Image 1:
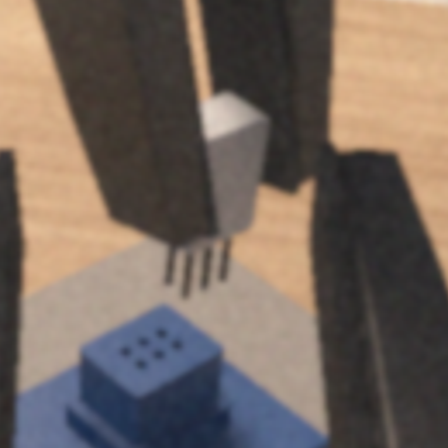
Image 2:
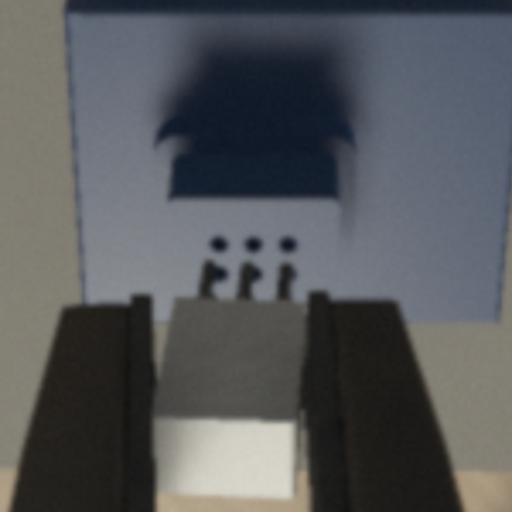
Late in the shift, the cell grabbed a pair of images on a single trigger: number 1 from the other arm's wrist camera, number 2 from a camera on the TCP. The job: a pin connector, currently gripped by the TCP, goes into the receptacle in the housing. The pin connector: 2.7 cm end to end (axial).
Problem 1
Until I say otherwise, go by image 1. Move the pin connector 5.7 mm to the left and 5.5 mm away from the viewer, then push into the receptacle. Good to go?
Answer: No. Swing the pin connector's back end 3° to the left and 2° toward the viewer, pivoting on its tip. Then make that move, and slide it straight in.
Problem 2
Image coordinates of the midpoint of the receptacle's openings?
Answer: (151, 348)
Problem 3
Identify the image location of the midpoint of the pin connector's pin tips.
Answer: (195, 281)
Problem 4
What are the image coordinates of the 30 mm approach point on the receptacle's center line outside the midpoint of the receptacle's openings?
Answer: (160, 182)
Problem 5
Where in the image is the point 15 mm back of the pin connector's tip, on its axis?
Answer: (207, 191)
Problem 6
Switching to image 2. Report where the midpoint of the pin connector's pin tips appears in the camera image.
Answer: (248, 283)
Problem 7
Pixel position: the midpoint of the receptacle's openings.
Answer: (253, 259)
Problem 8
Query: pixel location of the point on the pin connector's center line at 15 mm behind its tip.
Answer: (235, 375)
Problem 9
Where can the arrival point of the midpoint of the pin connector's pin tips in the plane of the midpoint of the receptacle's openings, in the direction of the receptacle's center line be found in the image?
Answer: (250, 191)
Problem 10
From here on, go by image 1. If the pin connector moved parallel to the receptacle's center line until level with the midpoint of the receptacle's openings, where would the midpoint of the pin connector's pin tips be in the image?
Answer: (188, 375)
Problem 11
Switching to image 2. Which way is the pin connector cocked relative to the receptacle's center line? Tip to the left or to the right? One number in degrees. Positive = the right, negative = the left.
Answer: 3
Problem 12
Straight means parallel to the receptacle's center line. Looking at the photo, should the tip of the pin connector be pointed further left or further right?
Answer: It should be pointed further left.
